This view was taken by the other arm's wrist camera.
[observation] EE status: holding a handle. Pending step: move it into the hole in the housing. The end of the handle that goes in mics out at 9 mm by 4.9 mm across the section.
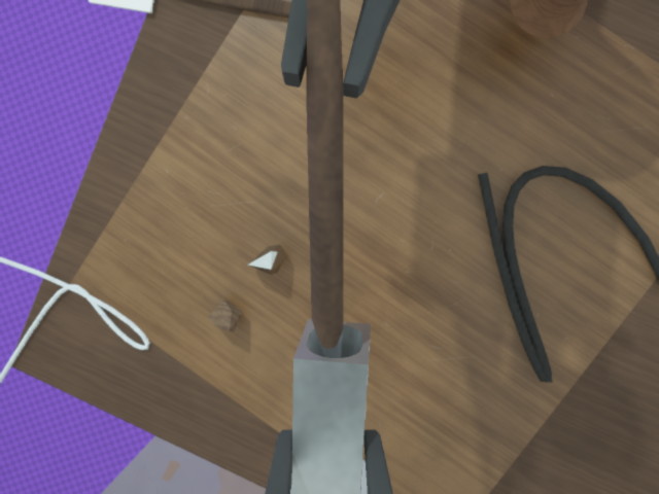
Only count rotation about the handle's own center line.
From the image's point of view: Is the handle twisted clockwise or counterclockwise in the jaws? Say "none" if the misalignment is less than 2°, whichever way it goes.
Counterclockwise
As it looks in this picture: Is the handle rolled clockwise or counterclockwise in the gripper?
Counterclockwise
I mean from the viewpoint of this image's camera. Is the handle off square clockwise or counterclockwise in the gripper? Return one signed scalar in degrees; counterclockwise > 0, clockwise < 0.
+25
